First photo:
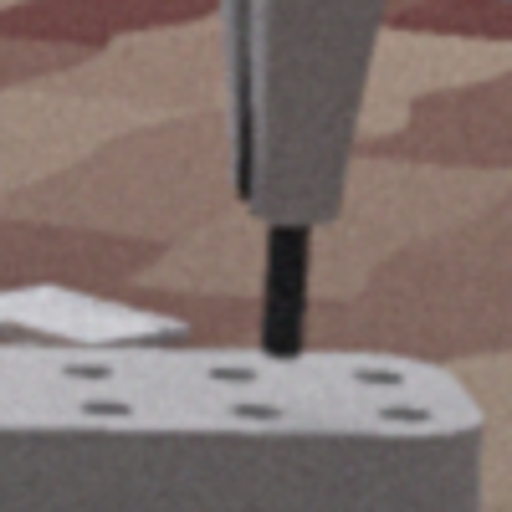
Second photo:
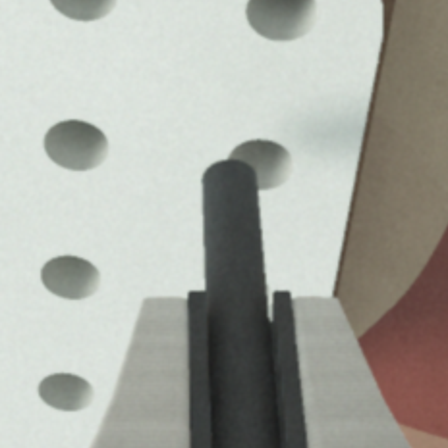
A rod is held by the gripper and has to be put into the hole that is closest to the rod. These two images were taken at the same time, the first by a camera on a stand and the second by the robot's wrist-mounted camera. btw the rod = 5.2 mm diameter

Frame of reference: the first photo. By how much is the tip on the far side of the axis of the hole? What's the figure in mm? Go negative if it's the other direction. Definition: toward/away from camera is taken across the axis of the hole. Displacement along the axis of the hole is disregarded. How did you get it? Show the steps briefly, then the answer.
The first photo: tip at (281, 355), hole at (256, 411)
The second photo: tip at (229, 176), hole at (260, 165)
Let g be the gap along the axis, d the offset away from the first photo's camera, and s the offset to the right in the first photo
s ≈ 2.8 mm
In the first photo it looks 6.8 mm out along the axis: 0.97 g + 0.24 d = 6.8
In the second photo it looks -2.8 mm across the axis (right is positive): -0.97 d + 0.25 s = -2.8
Solving: g = 6.1 mm, d = 3.6 mm
Answer: +3.6
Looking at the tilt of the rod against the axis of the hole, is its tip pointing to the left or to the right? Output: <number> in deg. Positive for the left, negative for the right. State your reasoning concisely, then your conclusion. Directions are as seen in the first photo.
Tip at (281, 355)
10 mm back along its center line: (286, 274)
If it were straight, that would be at (284, 272)
The difference has a component of 1.8 px to the right
At about 8.32 px/mm, that's 1.8 / 8.32 = 0.2 mm
Its back end leans asin(0.2 / 10) = 1° that way, so its tip points to the left
Answer: +1
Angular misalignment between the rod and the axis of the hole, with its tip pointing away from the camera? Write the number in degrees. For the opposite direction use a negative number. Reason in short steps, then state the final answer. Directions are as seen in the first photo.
If it were straight, the rod would be seen about 77° from end-on
It's seen about 73° from end-on
Its back end leans 77 - 73 = 4° nearer to the camera, so its tip points further from the camera
Answer: +4
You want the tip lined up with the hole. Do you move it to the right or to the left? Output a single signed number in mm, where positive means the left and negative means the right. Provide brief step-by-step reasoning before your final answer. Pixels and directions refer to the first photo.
Tip at (281, 355), hole at (256, 411)
Gap along the axis ≈ 6.1 mm
Pushed straight in, it lands at (279, 405)
Its miss has a component of 23.2 px to the right
Scale that way ≈ 8.34 px/mm
Offset = 23.2 / 8.34 = 2.8 mm
Answer: +2.8
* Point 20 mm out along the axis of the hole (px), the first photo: (262, 245)
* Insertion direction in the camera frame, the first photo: [-0.04, 1.00, 0.00]
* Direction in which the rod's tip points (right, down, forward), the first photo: [-0.05, 1.00, 0.08]
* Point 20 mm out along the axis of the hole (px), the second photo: (256, 318)
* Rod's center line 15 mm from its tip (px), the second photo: (236, 295)
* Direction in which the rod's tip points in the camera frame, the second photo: [0.00, -0.52, 0.85]
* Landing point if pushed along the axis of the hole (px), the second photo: (231, 135)
